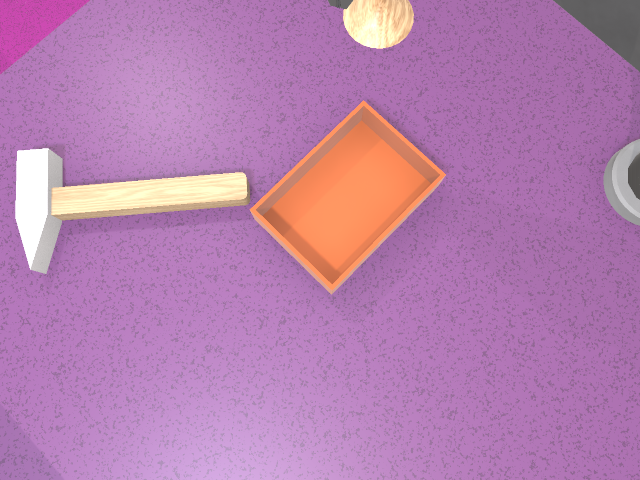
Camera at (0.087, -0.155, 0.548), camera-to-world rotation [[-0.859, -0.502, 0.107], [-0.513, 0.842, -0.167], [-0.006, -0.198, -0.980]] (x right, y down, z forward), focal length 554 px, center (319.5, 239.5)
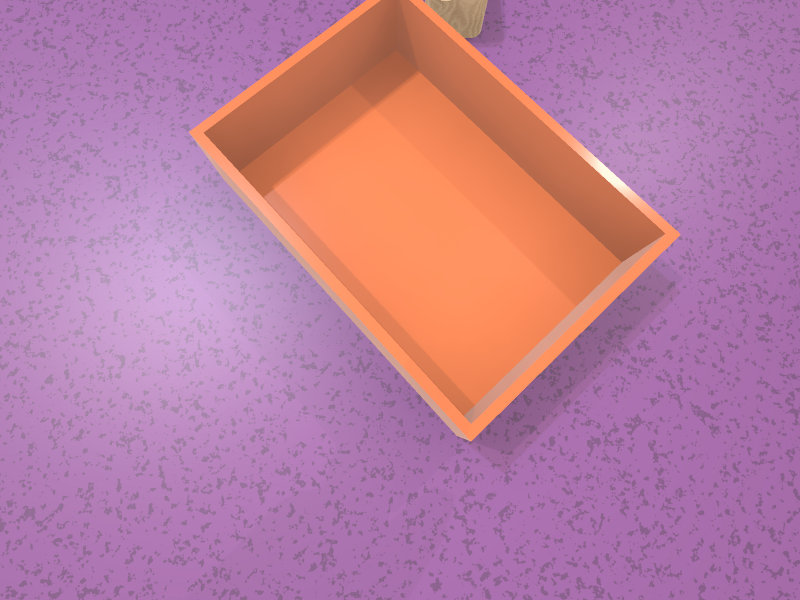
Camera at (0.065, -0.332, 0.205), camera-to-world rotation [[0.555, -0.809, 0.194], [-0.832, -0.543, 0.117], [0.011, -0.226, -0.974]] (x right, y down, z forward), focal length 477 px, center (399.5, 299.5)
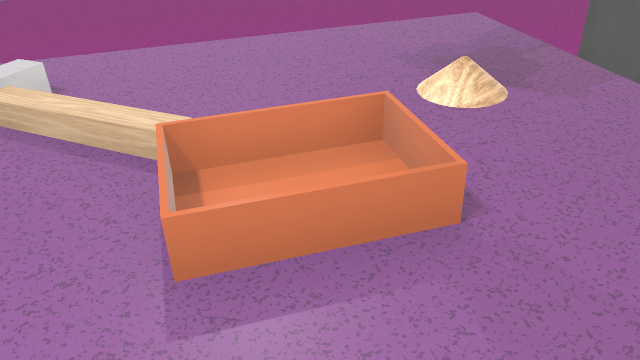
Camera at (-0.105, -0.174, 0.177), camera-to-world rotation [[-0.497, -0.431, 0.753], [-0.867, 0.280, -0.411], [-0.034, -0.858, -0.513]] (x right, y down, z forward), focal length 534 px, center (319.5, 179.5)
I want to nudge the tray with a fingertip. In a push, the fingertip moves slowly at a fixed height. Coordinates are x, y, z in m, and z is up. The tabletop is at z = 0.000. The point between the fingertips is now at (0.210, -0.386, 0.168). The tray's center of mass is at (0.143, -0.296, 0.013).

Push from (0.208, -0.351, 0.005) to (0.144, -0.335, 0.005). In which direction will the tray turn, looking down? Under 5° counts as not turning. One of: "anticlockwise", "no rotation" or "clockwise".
clockwise
